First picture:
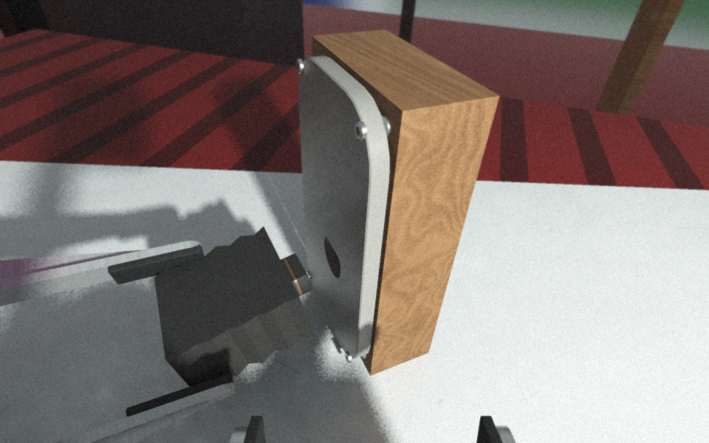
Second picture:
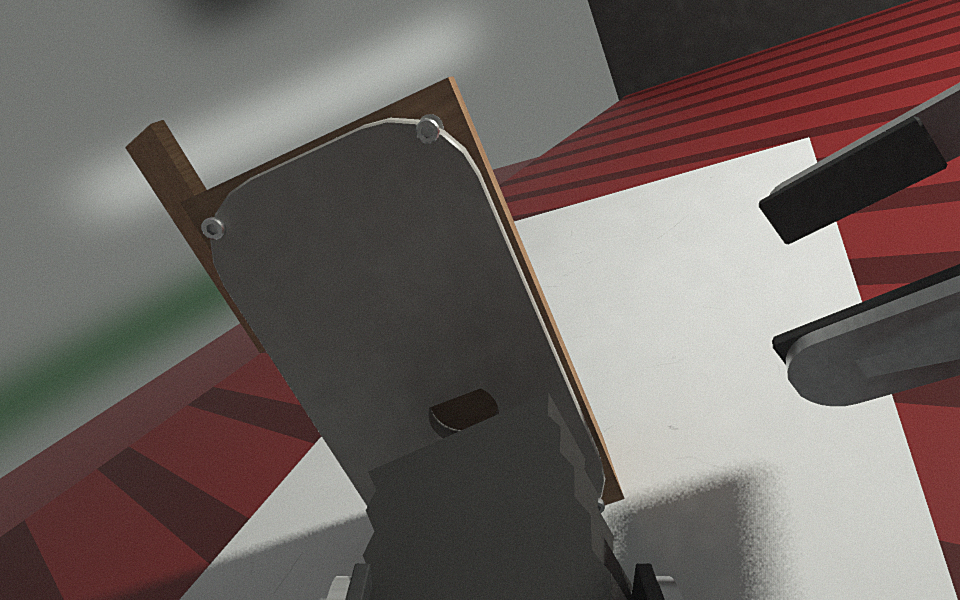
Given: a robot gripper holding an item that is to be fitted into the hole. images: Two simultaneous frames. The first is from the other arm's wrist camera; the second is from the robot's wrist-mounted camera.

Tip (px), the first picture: [303, 271]
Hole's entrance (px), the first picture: [332, 256]
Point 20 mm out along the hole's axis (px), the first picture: [277, 271]
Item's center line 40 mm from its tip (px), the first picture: [189, 324]
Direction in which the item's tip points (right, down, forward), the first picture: [0.89, -0.40, 0.24]
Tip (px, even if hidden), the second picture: [476, 443]
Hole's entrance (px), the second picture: [463, 415]
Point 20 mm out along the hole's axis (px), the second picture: [461, 474]
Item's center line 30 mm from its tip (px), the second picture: [497, 582]
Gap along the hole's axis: 11.6 mm
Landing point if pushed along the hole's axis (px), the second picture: [476, 410]
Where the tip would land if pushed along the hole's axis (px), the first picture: [335, 262]
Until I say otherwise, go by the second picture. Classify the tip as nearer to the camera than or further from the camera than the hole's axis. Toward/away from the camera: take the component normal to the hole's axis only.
Nearer
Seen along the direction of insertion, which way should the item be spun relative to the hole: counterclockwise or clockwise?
It should be spun clockwise.
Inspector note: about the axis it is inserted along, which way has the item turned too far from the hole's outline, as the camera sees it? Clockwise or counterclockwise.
counterclockwise
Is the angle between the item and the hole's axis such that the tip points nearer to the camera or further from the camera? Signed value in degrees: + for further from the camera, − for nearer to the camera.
-9
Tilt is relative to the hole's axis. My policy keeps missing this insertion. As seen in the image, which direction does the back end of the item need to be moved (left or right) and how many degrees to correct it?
Left, 7 degrees
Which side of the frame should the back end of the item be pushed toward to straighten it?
Left
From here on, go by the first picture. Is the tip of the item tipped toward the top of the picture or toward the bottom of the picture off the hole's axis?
Up
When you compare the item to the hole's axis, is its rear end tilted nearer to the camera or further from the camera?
Further
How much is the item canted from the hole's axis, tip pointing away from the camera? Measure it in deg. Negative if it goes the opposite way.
-6
